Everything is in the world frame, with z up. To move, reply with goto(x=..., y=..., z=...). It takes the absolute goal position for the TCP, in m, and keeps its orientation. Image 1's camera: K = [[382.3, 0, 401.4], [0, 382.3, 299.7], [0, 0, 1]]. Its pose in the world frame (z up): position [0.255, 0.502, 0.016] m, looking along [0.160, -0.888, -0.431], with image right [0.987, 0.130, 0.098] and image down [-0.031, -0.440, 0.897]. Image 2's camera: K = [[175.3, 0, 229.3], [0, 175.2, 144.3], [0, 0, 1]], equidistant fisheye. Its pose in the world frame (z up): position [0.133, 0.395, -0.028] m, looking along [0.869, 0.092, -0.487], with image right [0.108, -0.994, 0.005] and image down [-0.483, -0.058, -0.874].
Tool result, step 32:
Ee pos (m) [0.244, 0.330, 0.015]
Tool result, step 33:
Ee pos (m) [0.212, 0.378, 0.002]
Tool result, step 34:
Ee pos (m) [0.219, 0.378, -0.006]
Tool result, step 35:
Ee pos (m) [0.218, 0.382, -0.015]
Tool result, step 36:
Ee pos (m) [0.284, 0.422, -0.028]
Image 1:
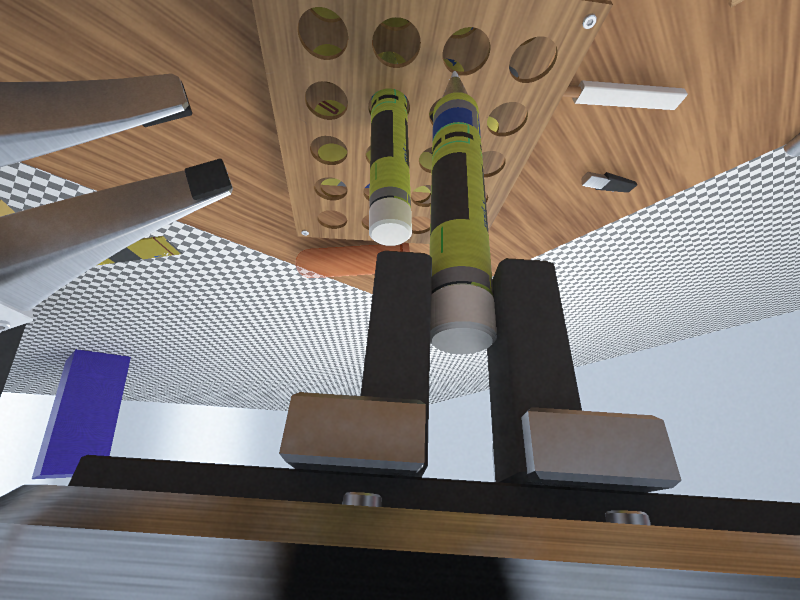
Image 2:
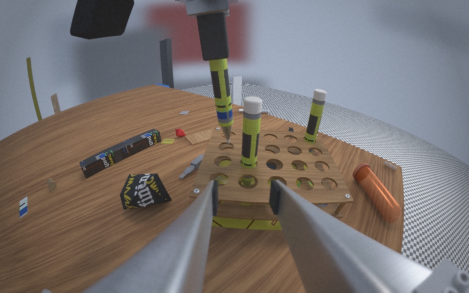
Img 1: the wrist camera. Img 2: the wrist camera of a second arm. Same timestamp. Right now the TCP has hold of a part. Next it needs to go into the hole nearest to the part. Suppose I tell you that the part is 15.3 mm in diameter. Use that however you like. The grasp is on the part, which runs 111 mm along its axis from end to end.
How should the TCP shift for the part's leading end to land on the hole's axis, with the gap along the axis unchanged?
goto(x=0.288, y=0.426, z=-0.028)
